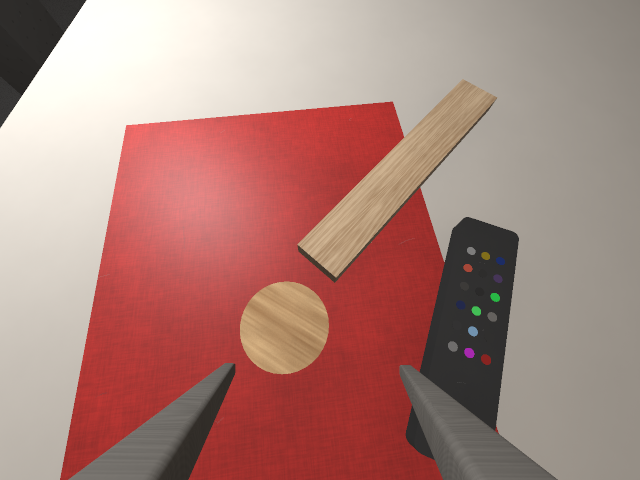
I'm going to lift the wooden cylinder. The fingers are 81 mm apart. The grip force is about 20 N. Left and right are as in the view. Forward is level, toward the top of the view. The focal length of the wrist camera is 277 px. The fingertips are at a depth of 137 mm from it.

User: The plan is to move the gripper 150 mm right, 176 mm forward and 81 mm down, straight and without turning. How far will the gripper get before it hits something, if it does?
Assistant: About 200 mm

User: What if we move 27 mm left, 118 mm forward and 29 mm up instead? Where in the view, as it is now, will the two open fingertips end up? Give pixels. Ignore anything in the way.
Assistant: (198, 139) and (342, 141)

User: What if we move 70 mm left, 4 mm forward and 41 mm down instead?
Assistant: (143, 357) and (270, 359)

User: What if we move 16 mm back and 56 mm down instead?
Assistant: (255, 391) and (379, 393)

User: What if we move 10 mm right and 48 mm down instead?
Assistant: (270, 365) and (394, 366)

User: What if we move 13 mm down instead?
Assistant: (242, 367) and (392, 368)

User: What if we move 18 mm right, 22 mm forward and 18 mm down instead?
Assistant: (279, 325) and (417, 327)

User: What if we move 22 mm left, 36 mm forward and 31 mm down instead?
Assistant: (220, 305) and (345, 306)
